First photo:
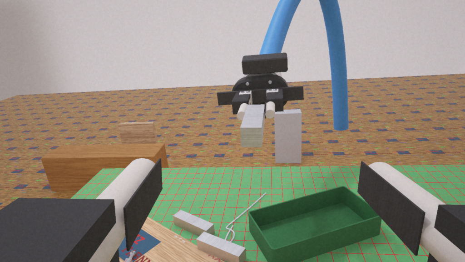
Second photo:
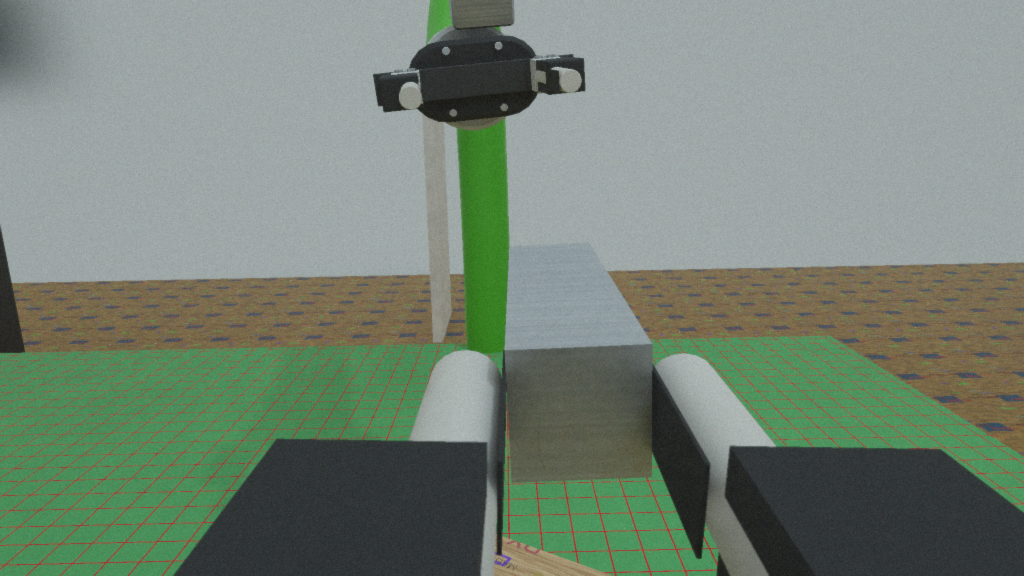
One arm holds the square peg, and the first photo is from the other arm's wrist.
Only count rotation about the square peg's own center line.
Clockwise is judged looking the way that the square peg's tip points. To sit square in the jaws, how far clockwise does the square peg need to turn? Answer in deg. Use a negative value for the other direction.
4

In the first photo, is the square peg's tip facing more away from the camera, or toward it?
toward
